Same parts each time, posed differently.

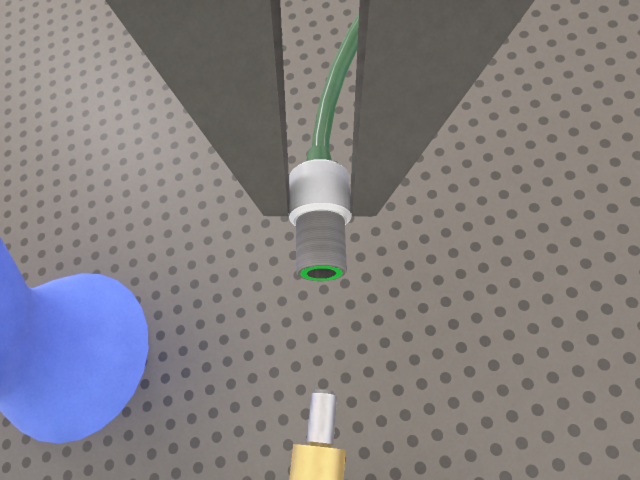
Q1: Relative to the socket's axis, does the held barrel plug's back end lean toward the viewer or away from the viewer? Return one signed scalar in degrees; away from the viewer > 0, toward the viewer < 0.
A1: 0
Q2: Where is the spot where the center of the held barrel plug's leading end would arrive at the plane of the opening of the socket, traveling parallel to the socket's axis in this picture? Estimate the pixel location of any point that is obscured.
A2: (322, 291)

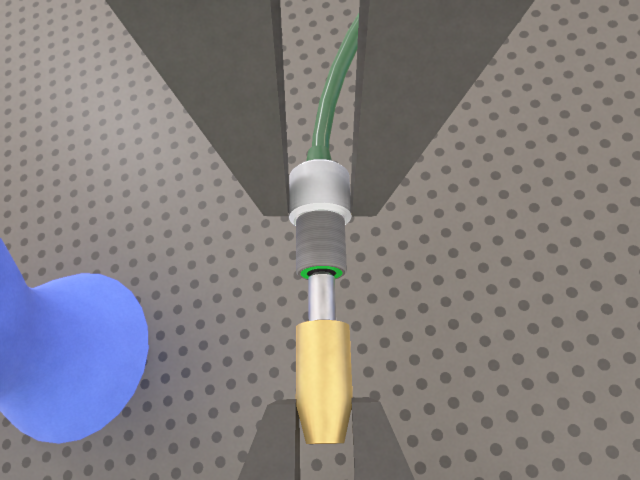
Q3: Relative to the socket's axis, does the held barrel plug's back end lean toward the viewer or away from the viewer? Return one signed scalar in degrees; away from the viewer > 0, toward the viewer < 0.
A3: 0
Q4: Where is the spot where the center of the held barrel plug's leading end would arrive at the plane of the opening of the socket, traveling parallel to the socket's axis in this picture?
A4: (321, 273)

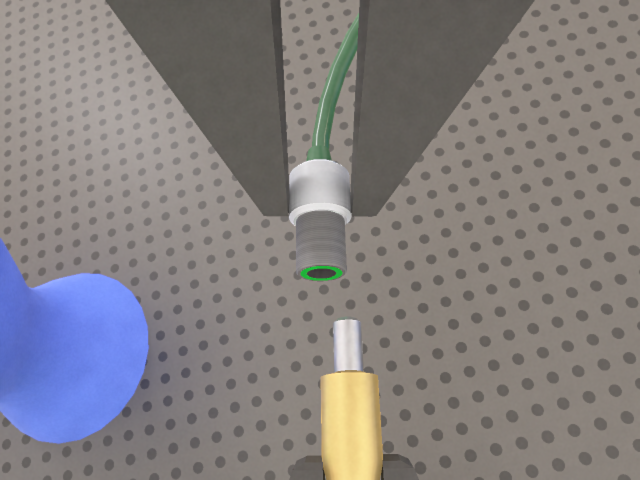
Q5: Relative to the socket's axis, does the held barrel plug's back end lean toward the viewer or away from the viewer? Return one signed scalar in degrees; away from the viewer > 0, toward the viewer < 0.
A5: 0
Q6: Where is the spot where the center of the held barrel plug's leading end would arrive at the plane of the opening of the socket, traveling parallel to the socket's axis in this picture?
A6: (344, 269)

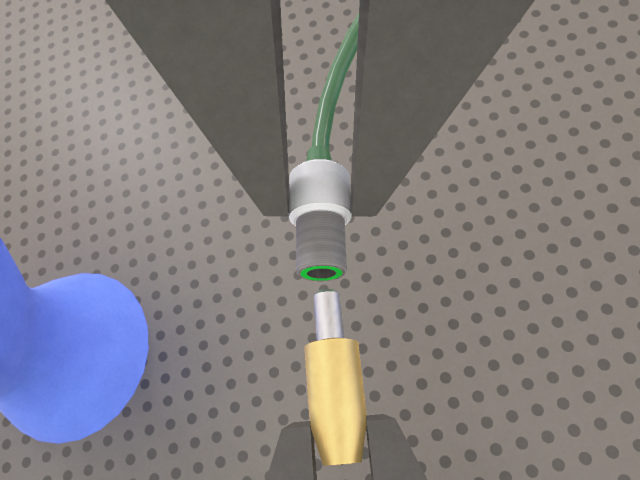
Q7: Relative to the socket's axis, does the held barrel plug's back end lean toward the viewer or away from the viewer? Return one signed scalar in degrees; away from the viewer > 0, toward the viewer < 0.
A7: 0
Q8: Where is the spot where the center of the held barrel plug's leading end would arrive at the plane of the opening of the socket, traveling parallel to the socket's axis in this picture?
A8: (325, 274)

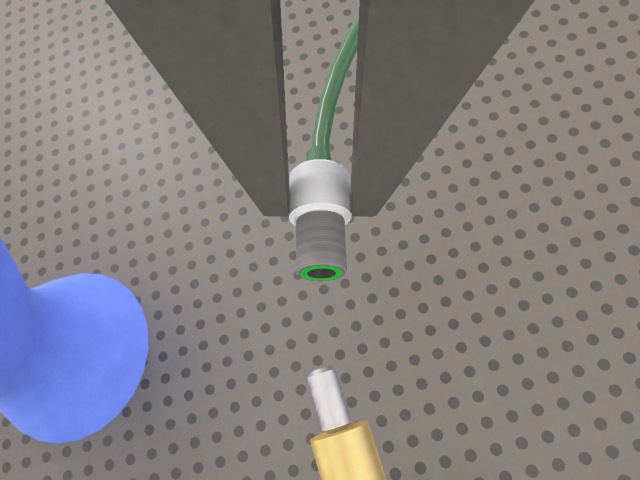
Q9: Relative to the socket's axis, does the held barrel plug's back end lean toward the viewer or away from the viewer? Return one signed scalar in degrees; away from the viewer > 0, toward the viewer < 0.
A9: 9
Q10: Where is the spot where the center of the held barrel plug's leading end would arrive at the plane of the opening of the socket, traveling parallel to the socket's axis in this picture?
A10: (318, 264)

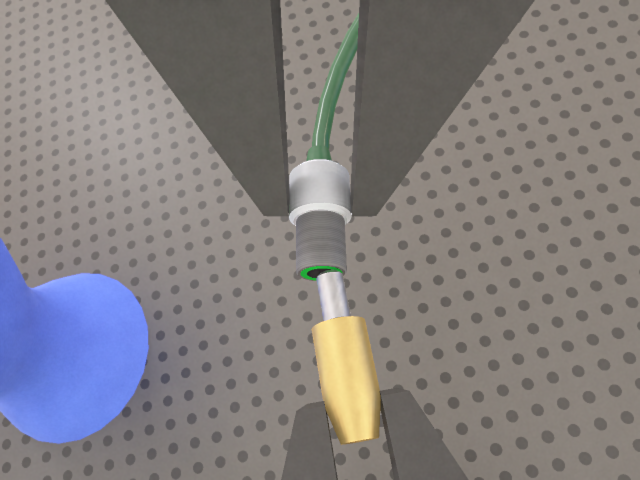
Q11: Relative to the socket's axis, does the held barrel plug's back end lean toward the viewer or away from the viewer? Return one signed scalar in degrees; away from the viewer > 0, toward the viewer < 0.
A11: -1
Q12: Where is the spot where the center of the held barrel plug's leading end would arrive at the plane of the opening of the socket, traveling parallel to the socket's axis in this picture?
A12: (328, 271)

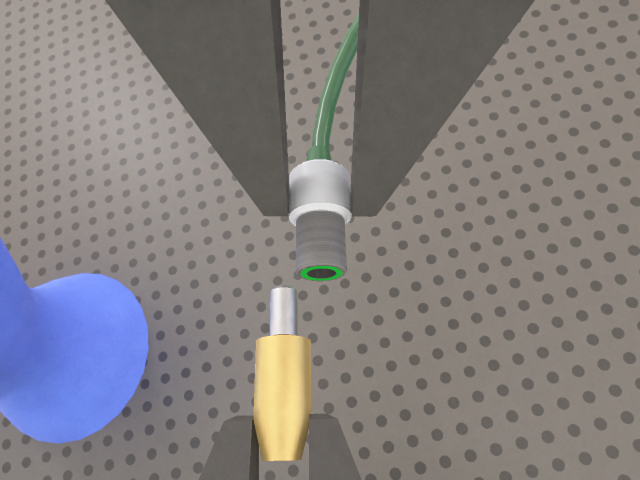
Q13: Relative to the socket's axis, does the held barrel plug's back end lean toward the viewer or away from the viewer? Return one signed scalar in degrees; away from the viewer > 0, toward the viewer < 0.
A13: 0
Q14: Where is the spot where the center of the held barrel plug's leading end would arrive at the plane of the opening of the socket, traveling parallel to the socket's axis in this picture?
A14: (284, 274)

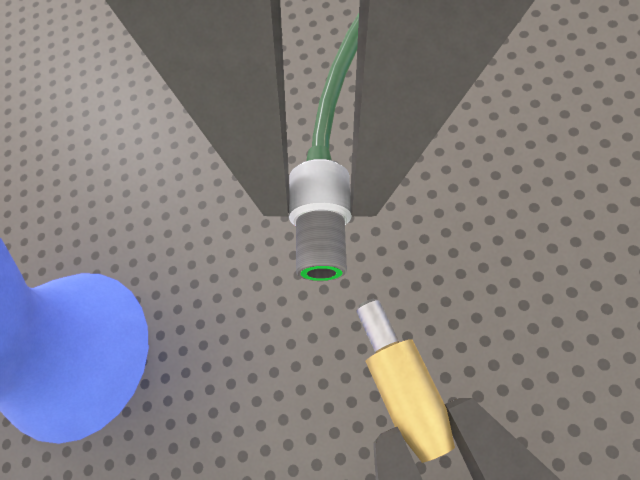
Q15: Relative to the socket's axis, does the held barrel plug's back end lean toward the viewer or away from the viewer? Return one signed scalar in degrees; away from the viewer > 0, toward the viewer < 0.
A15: 2
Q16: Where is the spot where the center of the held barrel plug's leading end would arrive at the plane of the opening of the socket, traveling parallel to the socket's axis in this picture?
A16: (365, 281)
